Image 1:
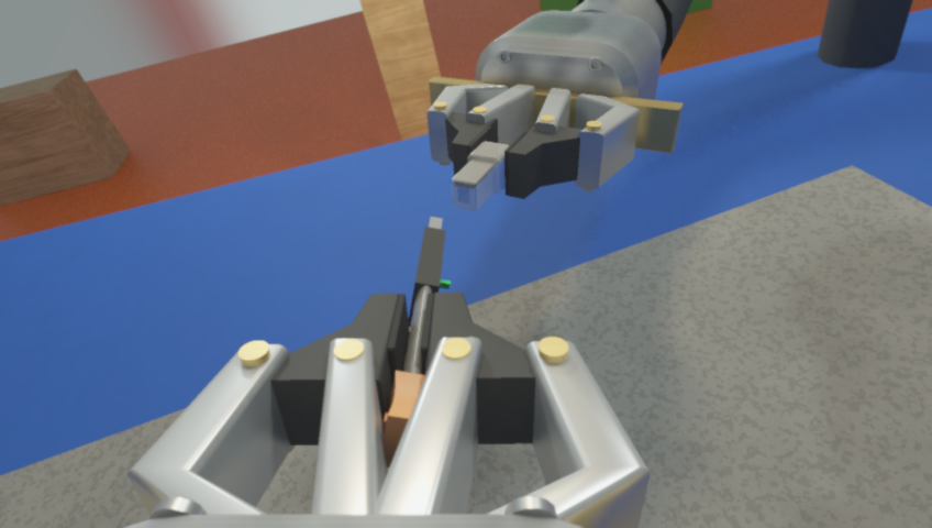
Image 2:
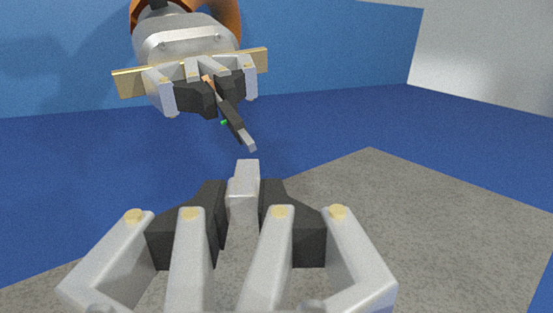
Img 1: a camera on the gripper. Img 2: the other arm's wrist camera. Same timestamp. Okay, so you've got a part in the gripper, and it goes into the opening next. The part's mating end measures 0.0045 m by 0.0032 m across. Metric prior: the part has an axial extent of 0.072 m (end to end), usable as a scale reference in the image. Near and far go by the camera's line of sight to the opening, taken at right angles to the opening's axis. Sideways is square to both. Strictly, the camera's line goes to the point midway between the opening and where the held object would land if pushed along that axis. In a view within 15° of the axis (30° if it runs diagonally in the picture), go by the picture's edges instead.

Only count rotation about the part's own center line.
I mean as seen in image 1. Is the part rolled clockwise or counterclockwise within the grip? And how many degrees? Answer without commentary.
13 deg clockwise
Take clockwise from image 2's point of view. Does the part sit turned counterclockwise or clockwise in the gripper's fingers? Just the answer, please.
counterclockwise
